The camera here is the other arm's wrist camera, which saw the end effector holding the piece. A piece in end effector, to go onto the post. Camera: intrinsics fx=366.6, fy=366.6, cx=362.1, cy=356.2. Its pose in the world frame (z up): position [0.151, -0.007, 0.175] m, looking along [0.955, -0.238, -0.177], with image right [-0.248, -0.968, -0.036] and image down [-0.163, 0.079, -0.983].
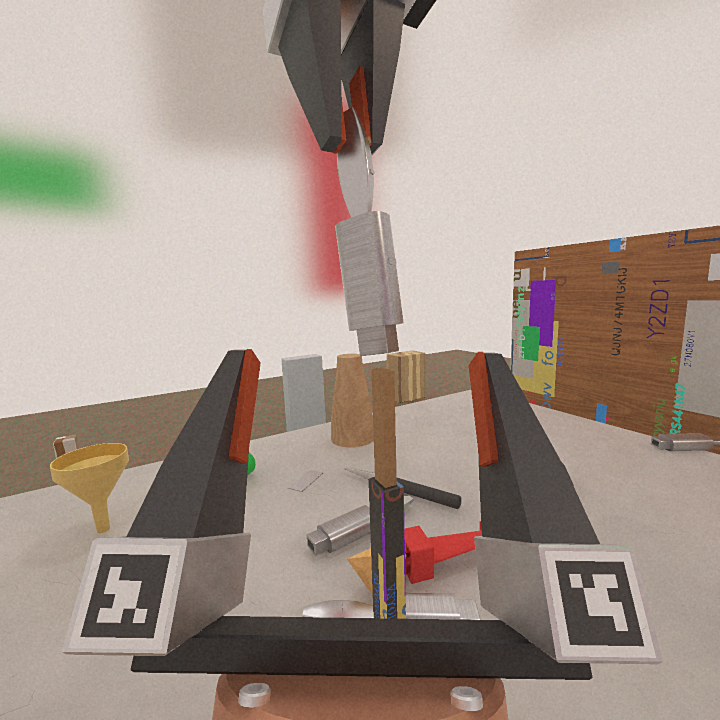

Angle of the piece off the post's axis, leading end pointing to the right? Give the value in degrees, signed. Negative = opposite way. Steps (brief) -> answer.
Leading end at (379, 353)
50 mm back along its center line: (362, 222)
If it were straight, that would be at (375, 216)
The difference has a component of 13.9 px to the left
At about 2.72 px/mm, that's 13.9 / 2.72 = 5.1 mm
Its top leans asin(5.1 / 50) = 6° that way, so its leading end points to the right
Final answer: 6
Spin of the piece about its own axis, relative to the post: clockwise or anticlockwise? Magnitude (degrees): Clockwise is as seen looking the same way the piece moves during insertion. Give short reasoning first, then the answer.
Across its leading end, its midline runs from (365, 355) to (394, 352)
Matched to the post, that would run from (371, 354) to (387, 353)
So it's rolled about 30° anticlockwise
Final answer: anticlockwise, 30 degrees
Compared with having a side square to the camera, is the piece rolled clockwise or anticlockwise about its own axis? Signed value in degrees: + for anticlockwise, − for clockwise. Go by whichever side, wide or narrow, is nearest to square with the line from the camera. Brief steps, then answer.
Across its leading end, its midline runs from (365, 355) to (394, 352)
Square to the camera, that would run from (363, 355) to (396, 351)
So it's rolled about 32° clockwise
Final answer: -32
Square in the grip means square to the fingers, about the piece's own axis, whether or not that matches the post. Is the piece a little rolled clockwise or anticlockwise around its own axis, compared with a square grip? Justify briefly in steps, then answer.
Across its leading end, its midline runs from (365, 355) to (394, 352)
Square in the fingers, that would run from (371, 354) to (387, 353)
So it's rolled about 30° anticlockwise
Final answer: anticlockwise
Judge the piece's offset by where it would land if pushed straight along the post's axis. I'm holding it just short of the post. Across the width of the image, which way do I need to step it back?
To the right.
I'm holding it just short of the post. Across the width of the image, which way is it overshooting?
To the left.
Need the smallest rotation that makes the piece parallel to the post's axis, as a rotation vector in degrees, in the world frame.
[3, -9, 0]
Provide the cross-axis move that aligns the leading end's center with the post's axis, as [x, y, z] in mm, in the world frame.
[-1.5, -0.6, 0.0]
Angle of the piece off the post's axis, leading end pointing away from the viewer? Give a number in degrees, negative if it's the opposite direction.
-8
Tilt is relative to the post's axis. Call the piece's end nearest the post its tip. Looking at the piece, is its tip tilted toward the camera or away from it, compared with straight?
toward
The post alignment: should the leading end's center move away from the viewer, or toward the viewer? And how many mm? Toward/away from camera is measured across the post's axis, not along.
toward, 1.2 mm
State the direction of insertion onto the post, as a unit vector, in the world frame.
[0.00, 0.00, -1.00]
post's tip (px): (382, 370)
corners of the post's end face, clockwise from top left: (371, 369), (382, 367), (394, 371), (382, 373)
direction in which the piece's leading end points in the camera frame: [0.13, 0.99, 0.03]
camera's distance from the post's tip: 14.0 cm
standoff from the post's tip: 6.1 mm
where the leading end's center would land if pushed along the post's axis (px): (380, 369)
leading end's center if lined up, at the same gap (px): (382, 354)
